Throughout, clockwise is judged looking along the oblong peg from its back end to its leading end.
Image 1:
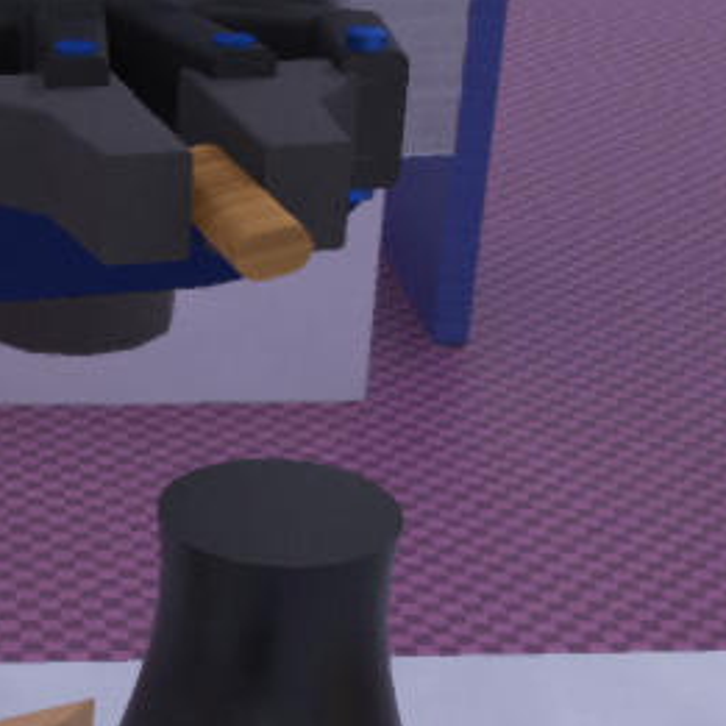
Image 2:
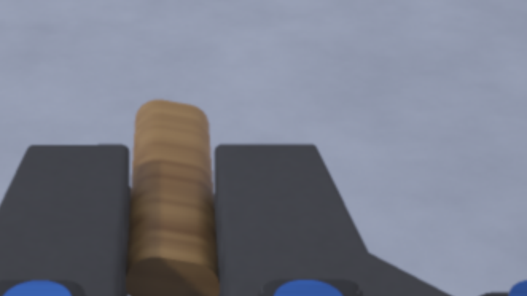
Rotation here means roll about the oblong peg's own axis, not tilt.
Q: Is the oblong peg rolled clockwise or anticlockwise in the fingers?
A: Clockwise
